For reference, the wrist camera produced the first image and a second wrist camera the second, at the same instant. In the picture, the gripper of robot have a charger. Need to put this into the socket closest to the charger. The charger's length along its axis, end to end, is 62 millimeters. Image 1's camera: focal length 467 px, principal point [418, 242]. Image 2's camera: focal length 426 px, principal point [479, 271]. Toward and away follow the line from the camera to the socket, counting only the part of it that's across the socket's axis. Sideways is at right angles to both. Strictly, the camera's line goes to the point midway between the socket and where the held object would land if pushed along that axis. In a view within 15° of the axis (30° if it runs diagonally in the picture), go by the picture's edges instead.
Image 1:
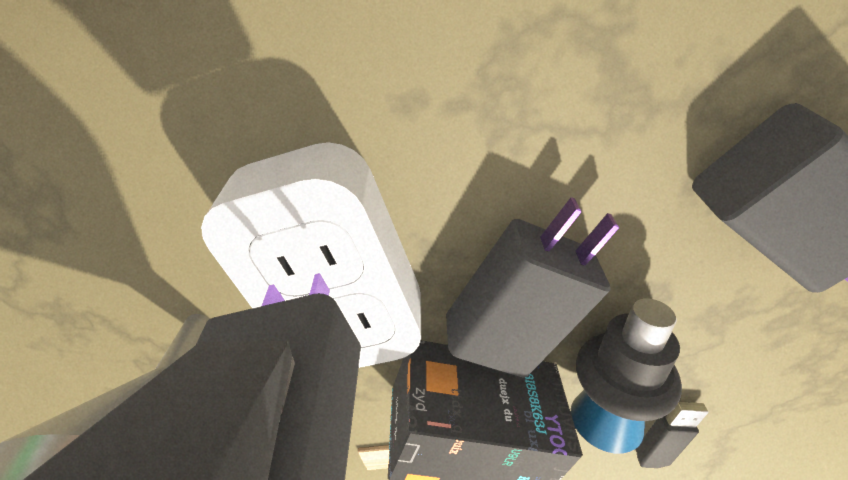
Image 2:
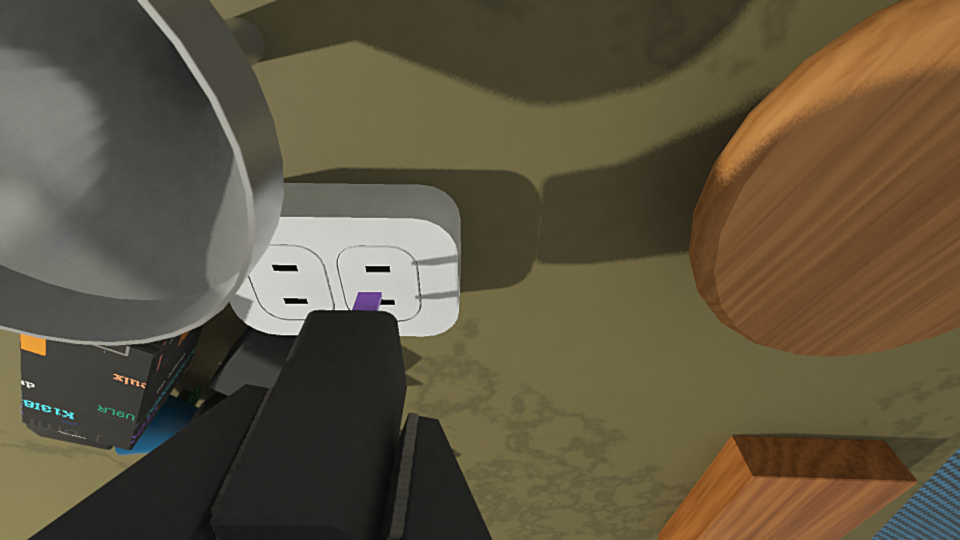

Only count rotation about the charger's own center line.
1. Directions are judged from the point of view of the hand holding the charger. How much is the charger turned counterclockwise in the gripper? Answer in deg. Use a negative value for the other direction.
17

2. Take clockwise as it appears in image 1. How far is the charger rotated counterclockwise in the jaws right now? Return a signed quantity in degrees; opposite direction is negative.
17

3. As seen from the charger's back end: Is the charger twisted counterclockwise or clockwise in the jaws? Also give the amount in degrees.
counterclockwise, 17 degrees
